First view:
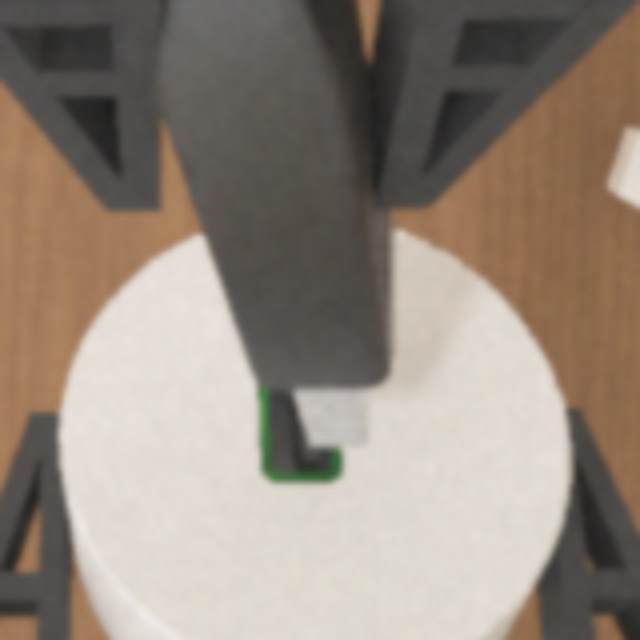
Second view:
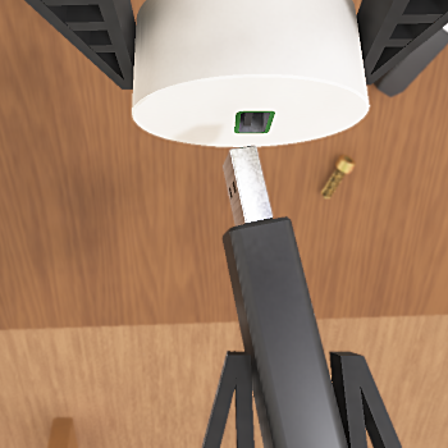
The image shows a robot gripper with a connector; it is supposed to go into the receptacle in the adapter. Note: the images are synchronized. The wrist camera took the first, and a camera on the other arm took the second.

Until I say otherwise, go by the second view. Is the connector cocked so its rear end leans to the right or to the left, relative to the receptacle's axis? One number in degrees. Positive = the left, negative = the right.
-10

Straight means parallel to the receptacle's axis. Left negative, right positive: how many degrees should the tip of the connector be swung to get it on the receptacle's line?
10°

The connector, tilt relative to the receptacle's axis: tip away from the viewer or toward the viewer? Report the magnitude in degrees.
1° toward

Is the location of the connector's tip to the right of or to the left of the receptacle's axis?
left

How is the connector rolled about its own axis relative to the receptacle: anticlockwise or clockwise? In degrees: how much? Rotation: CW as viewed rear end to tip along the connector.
5° clockwise

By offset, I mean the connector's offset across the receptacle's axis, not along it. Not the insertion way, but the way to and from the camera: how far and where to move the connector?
1 mm farther from the camera

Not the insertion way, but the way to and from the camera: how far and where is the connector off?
1 mm too close to the camera
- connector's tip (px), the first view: (341, 375)
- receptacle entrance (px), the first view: (298, 401)
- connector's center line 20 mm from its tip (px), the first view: (310, 247)
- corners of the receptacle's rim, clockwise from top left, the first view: (264, 332), (324, 331), (333, 473), (270, 473)
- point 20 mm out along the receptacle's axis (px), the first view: (314, 282)
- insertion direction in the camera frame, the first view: [0.03, 0.54, 0.84]
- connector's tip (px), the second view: (238, 155)
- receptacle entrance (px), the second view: (253, 122)
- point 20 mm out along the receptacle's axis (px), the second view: (259, 240)
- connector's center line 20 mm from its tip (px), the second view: (265, 277)
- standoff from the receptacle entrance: 0.006 m
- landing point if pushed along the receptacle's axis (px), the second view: (236, 122)
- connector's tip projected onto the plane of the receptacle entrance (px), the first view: (335, 407)
